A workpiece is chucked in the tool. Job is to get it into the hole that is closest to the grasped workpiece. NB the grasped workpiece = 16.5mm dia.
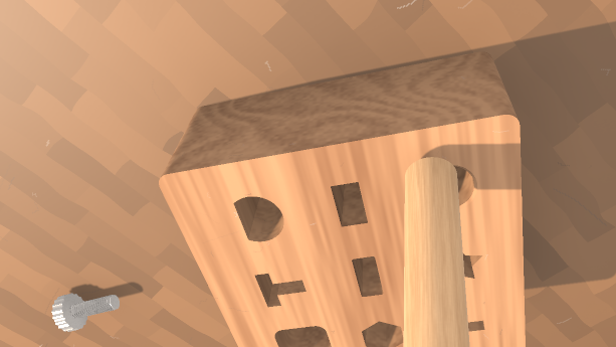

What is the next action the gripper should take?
Swing the workpiece's tail end 5 degrees to the right and 11 degrees toward the viewer, pivoting on its tip. Move the workpiece 5.0 mm to the right and 8.8 mm away from the viewer. Then slide it straight in.
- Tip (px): [430, 176]
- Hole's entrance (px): [448, 189]
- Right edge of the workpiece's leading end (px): [456, 173]
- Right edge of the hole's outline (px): [474, 184]
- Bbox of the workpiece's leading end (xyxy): [404, 157, 457, 195]
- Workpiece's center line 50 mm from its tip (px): [435, 307]
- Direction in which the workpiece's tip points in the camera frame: [0.08, -0.78, 0.62]
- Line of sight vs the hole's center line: 34 degrees
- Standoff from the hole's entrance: 4.1 mm
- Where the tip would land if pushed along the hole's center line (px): [429, 169]
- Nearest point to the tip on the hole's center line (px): [450, 196]
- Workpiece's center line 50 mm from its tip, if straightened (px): [445, 282]
